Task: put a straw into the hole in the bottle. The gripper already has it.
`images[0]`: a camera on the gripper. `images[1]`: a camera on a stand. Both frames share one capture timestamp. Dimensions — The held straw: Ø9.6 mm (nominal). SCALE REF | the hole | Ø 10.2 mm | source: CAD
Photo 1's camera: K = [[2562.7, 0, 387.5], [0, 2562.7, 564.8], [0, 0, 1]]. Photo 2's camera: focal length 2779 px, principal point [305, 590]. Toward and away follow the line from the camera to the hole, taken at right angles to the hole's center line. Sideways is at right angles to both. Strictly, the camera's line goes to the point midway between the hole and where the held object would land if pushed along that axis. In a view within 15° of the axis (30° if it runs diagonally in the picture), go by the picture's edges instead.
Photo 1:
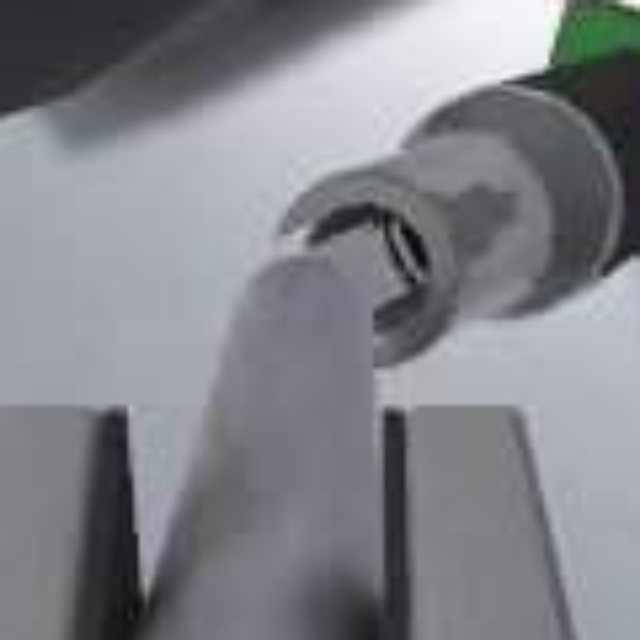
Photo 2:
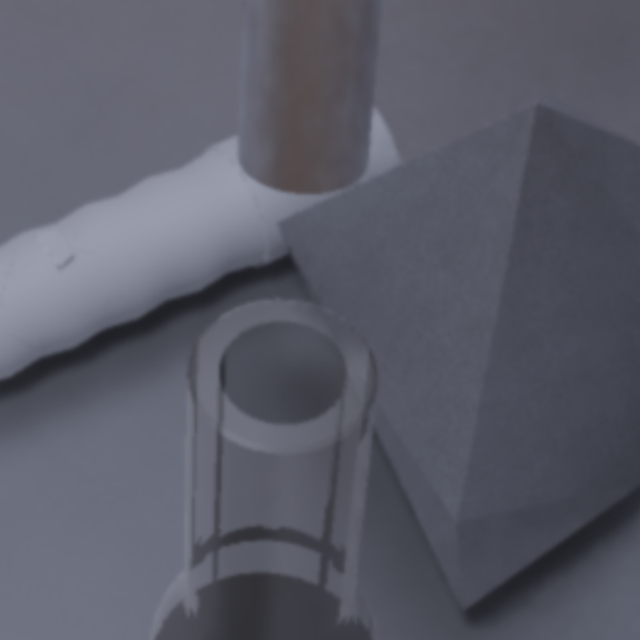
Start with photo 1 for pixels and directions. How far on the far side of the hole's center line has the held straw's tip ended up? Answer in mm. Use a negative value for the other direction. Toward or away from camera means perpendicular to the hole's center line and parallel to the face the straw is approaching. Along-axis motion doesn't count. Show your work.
Photo 1: tip at [303, 326], hole at [364, 271]
Photo 2: tip at [302, 157], hole at [283, 372]
Let g be the gap along the axis, d the offset away from photo 1's camera, and s the offset downward in photo 1
s ≈ 1.6 mm
In photo 1 it looks 5.3 mm out along the axis: 0.31 g + 0.95 d - 0.01 s = 5.3
In photo 2 it looks 15.6 mm out along the axis: 0.59 g - 0.7 d + 0.4 s = 15.6
Solving: g = 23.1 mm, d = -1.9 mm
Answer: -1.9
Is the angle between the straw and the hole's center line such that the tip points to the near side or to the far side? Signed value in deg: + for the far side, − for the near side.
+14
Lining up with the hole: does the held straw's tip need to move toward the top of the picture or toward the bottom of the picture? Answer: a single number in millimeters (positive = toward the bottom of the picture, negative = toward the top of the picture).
-1.6
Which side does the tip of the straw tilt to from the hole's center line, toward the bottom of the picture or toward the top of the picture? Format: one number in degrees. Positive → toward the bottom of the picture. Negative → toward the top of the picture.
-8
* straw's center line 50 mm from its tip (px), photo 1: [279, 503]
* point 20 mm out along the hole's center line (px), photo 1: [281, 310]
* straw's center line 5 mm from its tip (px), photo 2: [306, 98]
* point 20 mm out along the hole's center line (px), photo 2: [293, 210]
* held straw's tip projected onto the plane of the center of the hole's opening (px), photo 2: [290, 347]
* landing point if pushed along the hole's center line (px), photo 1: [396, 279]
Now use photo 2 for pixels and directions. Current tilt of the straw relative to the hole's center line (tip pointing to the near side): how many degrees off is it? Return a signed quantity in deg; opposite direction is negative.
+16
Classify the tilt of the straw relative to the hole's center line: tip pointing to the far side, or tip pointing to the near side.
near side
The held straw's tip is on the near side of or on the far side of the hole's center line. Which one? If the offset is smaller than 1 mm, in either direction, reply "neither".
far side
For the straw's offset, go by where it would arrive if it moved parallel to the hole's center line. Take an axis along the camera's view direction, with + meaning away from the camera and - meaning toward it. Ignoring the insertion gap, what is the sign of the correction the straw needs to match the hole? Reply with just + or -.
-
